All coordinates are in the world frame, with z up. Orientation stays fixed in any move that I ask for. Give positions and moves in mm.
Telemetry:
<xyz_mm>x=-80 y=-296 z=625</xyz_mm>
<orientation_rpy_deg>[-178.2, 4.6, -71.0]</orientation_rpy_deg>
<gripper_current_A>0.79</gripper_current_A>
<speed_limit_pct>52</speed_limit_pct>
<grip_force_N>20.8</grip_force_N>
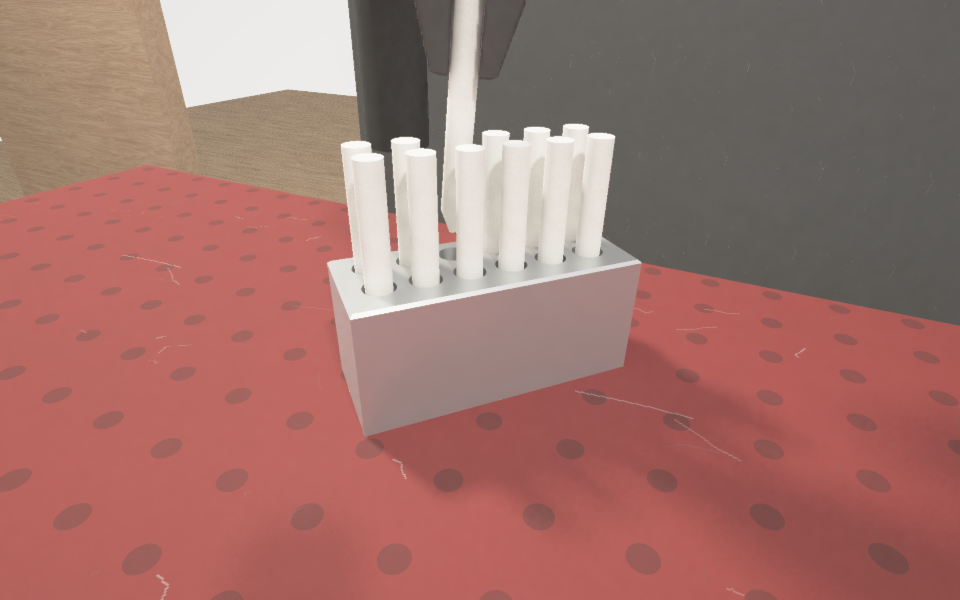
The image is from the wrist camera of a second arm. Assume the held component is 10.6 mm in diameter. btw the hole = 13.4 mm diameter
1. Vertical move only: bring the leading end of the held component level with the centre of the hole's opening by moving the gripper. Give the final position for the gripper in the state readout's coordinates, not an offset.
x=-80 y=-296 z=615
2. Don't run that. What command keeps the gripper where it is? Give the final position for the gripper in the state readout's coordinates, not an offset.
x=-80 y=-296 z=625
